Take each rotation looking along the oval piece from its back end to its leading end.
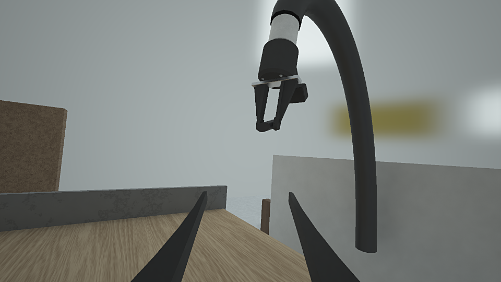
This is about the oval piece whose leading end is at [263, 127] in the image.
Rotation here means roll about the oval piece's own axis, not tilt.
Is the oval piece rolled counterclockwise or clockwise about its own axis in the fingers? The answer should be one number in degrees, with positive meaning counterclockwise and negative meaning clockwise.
-13
